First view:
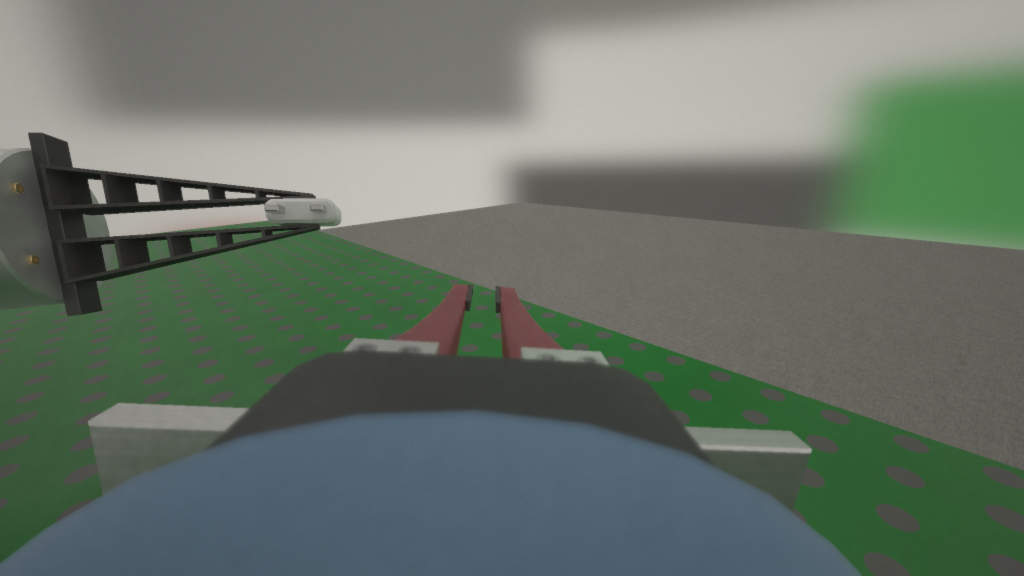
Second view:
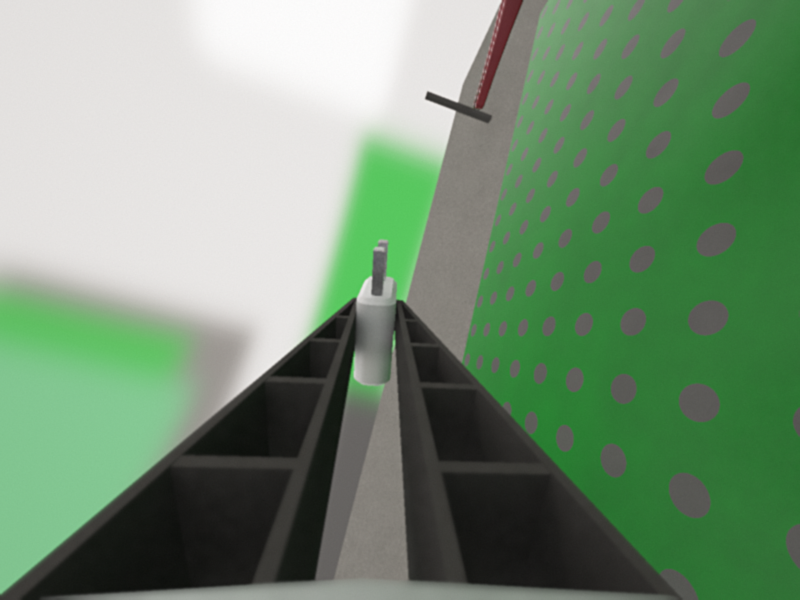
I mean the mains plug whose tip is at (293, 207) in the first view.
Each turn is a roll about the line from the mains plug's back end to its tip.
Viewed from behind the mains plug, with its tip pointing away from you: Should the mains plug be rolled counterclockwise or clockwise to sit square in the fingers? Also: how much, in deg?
3° clockwise
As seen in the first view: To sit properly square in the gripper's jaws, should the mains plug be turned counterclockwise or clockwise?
counterclockwise
